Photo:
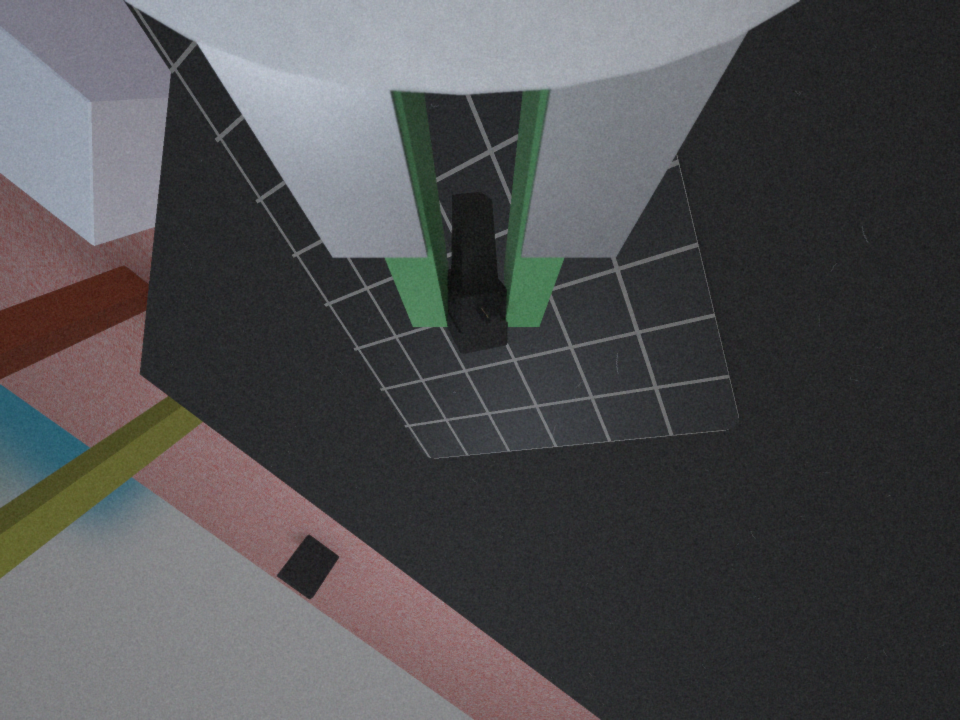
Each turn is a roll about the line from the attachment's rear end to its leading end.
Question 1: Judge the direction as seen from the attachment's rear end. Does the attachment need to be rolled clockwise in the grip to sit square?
yes
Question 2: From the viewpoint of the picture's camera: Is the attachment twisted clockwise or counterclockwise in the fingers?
counterclockwise
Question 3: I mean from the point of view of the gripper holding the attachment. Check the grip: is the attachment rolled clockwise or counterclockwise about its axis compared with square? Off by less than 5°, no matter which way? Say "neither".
counterclockwise
